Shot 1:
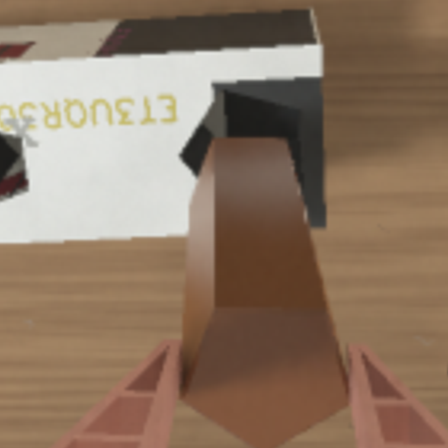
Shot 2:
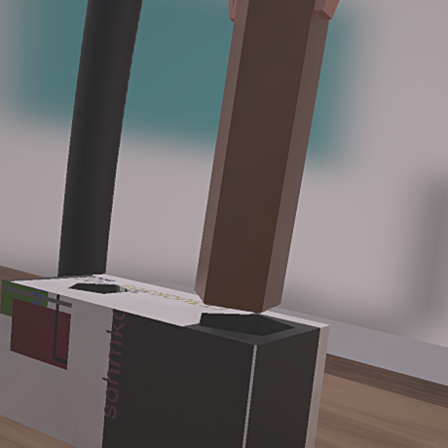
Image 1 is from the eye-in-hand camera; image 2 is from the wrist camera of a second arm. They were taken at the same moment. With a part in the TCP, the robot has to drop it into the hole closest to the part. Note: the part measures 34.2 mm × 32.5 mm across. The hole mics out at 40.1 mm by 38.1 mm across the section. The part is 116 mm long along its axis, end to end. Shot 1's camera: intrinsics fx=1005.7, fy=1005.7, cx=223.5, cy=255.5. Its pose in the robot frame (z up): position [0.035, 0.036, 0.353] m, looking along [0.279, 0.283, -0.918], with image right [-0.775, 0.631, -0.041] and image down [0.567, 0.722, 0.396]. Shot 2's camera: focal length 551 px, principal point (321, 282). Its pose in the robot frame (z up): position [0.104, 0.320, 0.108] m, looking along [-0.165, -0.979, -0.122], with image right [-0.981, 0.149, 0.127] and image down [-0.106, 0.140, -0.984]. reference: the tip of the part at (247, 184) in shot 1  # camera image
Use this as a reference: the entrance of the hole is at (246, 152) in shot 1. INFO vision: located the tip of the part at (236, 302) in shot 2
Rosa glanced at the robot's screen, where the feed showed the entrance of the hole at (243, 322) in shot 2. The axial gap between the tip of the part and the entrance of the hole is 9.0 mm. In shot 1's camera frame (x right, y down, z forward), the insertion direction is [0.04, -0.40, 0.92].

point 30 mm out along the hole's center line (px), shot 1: (244, 185)
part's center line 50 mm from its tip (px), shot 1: (254, 248)
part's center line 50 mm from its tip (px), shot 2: (256, 171)
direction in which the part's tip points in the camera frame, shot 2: [-0.18, 0.97, 0.14]
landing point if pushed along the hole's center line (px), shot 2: (233, 324)
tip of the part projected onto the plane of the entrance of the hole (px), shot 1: (248, 174)
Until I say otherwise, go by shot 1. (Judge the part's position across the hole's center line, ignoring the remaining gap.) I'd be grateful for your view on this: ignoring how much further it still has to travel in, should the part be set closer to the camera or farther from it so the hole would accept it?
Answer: closer
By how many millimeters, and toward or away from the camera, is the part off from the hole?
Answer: 6.8 mm away from the camera.
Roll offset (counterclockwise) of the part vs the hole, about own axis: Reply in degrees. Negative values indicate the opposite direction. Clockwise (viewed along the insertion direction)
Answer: 12
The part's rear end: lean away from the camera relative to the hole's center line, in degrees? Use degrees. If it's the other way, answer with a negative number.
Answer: -1
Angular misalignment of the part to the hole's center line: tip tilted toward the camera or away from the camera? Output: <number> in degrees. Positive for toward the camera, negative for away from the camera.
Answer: -1
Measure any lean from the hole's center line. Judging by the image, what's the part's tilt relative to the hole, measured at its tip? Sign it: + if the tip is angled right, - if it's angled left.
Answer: -3°
